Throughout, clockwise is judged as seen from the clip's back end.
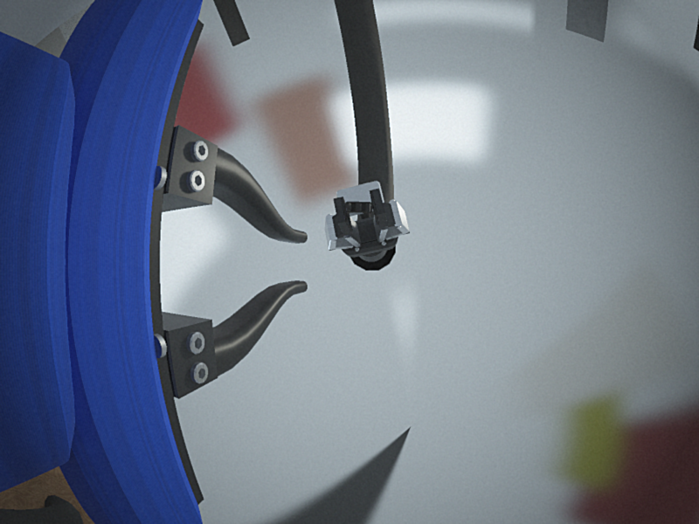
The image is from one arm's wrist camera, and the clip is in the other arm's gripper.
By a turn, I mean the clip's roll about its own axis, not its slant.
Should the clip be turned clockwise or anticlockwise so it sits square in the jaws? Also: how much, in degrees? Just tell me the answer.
Clockwise, 14.7°
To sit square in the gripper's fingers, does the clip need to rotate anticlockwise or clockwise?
Clockwise
